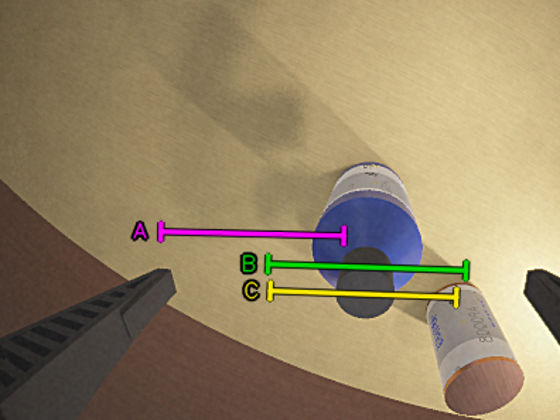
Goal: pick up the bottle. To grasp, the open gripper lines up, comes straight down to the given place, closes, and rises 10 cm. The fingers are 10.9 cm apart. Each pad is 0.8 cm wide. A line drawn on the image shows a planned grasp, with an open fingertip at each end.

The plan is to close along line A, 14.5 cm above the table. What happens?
The fingers miss it, and close on air.
